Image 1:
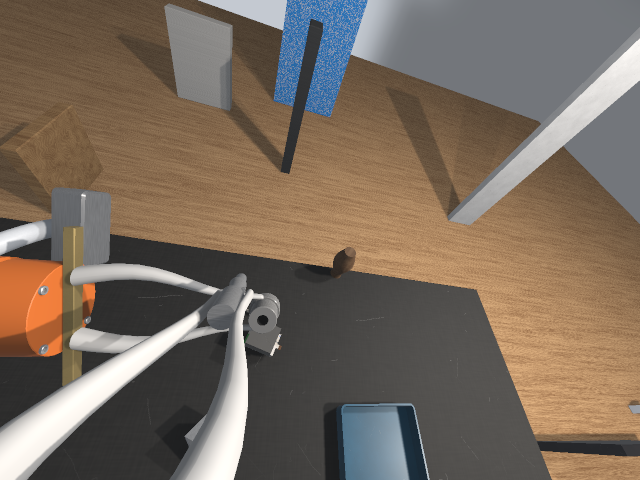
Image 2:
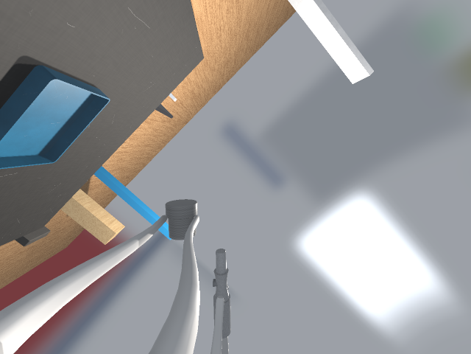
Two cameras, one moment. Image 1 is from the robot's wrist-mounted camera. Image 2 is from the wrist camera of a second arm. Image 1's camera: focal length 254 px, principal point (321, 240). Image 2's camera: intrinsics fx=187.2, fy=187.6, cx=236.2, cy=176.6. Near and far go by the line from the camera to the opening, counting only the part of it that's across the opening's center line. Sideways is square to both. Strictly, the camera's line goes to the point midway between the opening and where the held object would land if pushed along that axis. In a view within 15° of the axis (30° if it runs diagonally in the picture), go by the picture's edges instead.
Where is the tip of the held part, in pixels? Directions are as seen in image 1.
(241, 278)
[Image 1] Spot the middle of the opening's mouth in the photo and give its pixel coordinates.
(262, 320)
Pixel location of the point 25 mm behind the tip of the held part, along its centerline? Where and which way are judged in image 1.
(234, 291)
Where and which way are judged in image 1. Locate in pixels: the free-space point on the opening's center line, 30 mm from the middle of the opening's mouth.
(257, 344)
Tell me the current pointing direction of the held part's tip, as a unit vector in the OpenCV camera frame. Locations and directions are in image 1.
[-0.17, -0.13, 0.98]
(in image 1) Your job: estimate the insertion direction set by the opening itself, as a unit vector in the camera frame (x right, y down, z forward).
[-0.14, -0.13, 0.98]
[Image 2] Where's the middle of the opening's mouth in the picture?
(182, 234)
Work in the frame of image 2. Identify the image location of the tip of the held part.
(220, 250)
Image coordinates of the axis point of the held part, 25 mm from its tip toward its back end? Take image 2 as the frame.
(221, 286)
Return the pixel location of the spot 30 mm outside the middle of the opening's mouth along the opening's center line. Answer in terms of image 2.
(184, 273)
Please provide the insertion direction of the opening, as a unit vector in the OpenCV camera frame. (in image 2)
[-0.01, -1.00, -0.09]
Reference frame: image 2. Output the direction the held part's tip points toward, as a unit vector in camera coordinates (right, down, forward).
[-0.01, -0.99, -0.12]
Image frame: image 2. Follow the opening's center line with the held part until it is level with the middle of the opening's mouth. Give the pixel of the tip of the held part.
(220, 244)
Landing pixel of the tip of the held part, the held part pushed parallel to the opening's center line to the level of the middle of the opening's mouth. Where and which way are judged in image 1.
(242, 276)
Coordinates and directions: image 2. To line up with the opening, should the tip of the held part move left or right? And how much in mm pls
25 mm left
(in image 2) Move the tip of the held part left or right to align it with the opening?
Left
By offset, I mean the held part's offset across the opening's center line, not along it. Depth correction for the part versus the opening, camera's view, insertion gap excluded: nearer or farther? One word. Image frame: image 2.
farther
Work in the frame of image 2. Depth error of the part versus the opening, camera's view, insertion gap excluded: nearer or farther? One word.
nearer
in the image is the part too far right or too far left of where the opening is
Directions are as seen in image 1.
too far left
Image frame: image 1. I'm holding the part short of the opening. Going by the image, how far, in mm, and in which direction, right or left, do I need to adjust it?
22 mm, right
